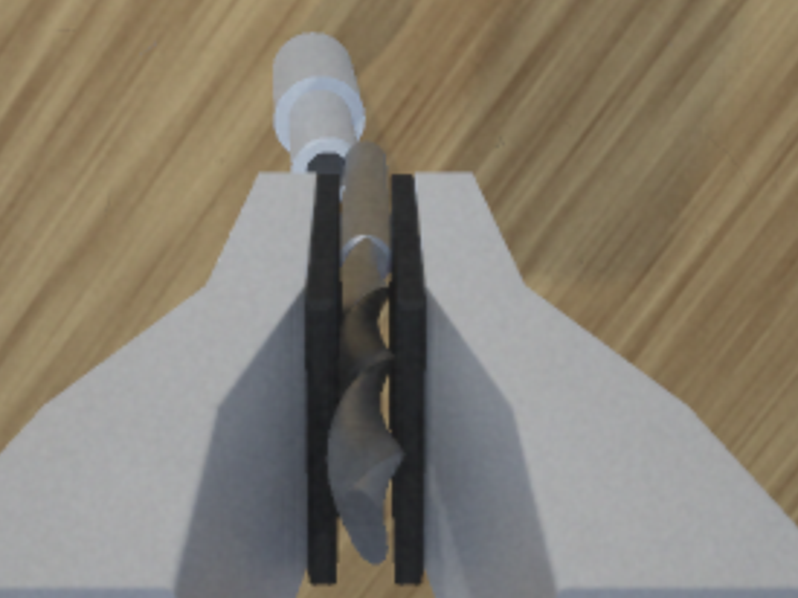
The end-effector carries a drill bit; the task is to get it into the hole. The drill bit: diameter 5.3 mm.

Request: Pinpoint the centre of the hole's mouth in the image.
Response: [327, 172]

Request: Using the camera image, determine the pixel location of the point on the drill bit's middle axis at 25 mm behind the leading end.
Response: [365, 231]

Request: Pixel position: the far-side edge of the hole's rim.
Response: [331, 192]

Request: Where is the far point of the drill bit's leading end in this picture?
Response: [368, 175]

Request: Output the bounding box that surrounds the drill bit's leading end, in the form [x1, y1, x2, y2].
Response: [349, 143, 382, 175]

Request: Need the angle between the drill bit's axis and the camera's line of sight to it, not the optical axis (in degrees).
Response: 17

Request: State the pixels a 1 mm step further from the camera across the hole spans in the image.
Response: 7.3

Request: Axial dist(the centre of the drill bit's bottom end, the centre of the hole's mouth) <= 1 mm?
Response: Yes

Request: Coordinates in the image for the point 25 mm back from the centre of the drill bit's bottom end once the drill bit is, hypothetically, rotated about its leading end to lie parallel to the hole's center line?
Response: [387, 249]

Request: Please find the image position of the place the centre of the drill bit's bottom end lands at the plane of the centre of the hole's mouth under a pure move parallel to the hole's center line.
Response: [365, 158]

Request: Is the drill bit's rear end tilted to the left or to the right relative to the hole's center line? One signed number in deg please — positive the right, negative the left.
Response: -4

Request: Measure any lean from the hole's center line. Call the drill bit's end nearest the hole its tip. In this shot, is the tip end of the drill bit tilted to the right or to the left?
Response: It's tilted to the right.

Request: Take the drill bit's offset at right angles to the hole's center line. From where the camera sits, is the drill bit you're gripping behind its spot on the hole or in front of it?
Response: In front

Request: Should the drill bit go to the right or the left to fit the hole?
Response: It should go to the left.

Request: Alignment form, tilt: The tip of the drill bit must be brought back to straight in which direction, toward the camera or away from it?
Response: The tip must be brought back 6° toward the camera.

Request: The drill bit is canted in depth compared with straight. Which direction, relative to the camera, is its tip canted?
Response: Away from the camera
